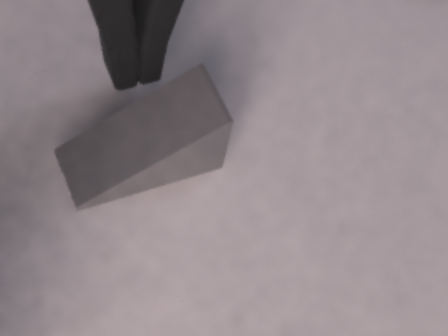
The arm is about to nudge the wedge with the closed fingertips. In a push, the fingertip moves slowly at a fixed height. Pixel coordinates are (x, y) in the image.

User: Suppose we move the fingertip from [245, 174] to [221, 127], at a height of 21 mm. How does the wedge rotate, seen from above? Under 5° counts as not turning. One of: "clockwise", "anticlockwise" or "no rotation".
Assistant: anticlockwise
